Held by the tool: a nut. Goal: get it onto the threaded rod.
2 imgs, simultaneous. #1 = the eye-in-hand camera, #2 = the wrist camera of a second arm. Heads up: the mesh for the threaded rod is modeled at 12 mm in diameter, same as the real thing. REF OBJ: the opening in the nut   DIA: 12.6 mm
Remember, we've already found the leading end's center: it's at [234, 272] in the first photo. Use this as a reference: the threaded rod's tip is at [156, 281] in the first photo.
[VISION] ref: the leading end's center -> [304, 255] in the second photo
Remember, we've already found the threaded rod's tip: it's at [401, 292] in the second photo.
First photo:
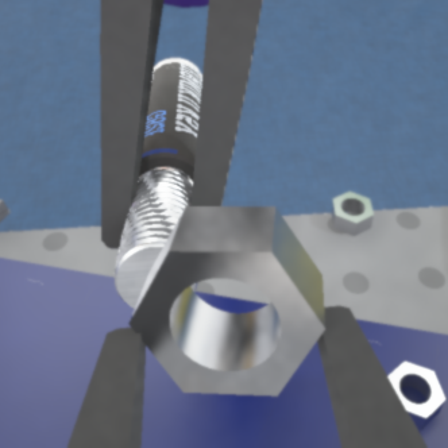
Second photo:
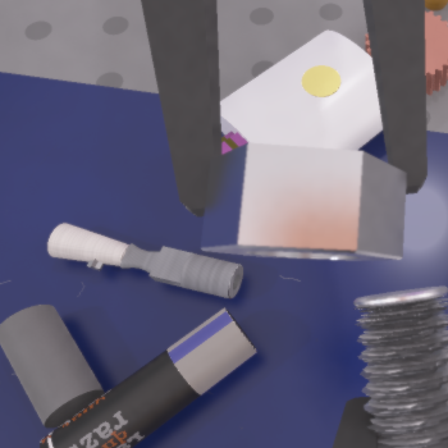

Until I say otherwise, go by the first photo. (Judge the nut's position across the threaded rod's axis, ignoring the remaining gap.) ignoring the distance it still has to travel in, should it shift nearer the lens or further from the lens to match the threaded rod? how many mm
further from the lens, 4.9 mm
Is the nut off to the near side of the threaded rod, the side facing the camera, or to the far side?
near
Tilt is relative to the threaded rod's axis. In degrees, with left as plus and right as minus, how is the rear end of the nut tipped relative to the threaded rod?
+10°
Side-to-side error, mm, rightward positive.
10.4 mm
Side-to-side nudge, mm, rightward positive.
-10.4 mm
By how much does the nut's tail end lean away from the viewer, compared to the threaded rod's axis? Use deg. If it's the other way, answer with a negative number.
1
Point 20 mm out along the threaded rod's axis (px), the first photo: [145, 391]
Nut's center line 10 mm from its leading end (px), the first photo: [225, 325]
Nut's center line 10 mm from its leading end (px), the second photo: [310, 168]
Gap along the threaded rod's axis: 5.7 mm
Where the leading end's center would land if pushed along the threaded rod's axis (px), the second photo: [309, 306]
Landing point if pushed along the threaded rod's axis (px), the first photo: [231, 248]
